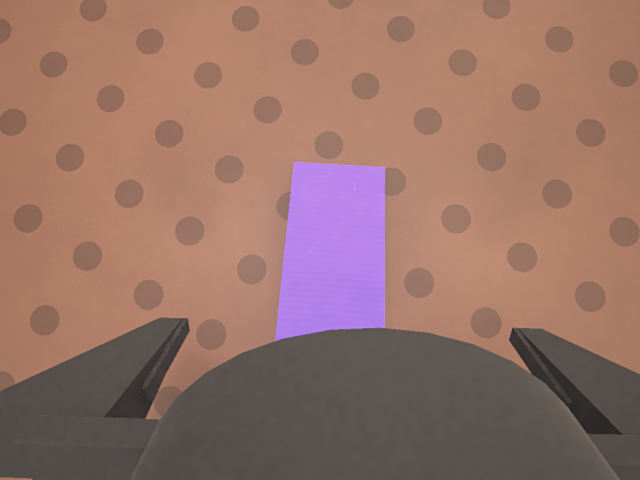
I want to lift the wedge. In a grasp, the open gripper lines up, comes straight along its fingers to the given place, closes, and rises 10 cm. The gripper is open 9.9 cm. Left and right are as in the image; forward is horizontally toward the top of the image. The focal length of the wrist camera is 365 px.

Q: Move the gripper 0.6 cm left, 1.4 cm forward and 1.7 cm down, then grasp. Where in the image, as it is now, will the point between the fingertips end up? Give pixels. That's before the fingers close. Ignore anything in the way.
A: (328, 283)

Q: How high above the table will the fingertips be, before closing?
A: 0.8 cm

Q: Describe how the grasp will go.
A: It's held firmly, and lifts cleanly.

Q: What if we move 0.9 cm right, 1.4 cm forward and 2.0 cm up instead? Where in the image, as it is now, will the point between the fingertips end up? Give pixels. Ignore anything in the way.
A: (389, 285)

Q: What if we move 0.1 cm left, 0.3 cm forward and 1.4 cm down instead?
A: (344, 313)
